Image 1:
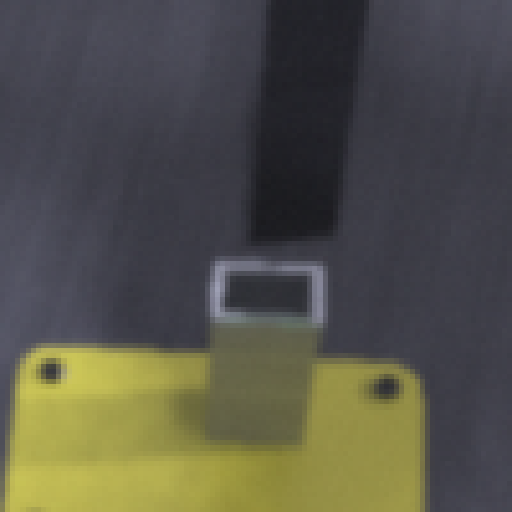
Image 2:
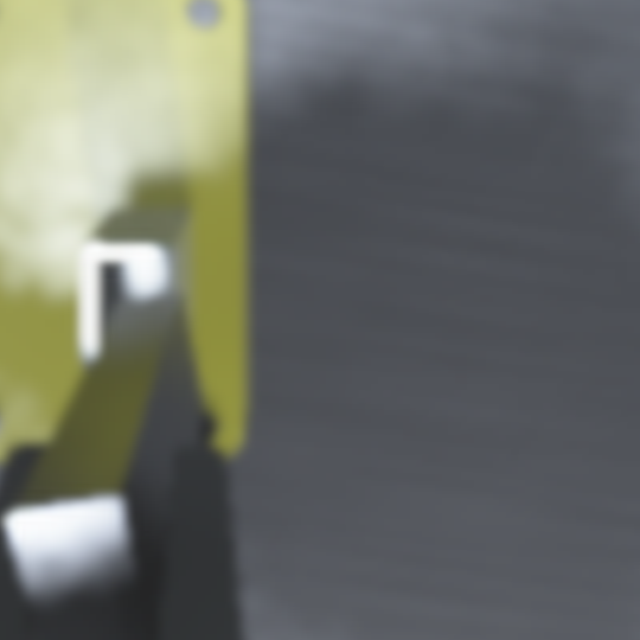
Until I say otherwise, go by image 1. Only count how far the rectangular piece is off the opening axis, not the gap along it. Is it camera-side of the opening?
No.
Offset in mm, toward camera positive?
-5 mm
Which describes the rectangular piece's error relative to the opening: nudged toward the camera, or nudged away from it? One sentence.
It's nudged away from the camera.
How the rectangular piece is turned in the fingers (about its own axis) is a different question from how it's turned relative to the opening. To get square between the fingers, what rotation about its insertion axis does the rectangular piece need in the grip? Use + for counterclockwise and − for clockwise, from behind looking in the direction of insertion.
-11°
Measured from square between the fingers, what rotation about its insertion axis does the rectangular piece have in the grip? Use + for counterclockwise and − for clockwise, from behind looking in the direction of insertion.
11°
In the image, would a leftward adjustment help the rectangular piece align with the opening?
Yes
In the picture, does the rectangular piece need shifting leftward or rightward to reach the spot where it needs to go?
It needs shifting leftward.
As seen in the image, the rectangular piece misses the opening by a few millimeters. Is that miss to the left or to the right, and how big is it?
To the right, 2 mm
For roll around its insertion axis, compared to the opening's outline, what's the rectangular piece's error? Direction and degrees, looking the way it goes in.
Counterclockwise 11°
